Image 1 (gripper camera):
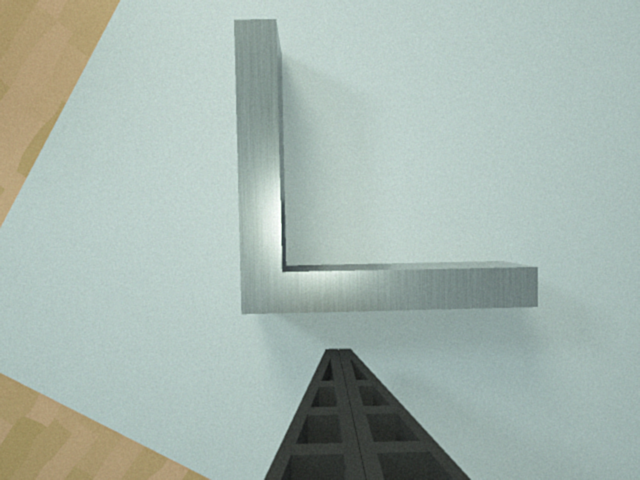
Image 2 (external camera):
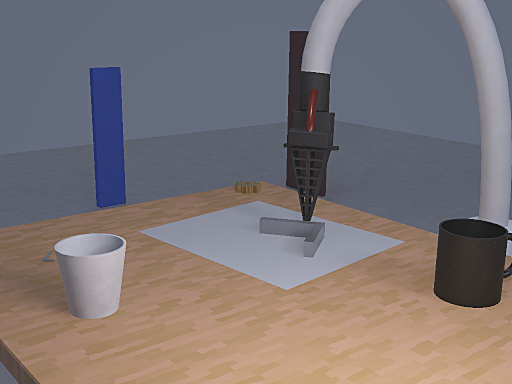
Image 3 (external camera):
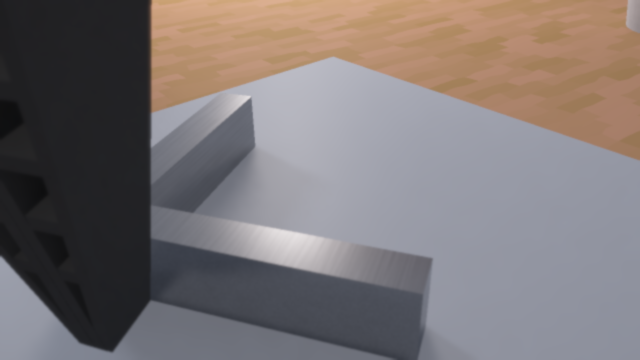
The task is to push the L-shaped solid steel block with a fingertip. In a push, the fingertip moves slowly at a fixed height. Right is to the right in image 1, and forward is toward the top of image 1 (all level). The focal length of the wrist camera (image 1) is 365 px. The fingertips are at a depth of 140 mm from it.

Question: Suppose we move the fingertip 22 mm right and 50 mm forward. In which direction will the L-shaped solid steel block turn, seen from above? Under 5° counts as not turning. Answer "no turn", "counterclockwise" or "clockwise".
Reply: counterclockwise
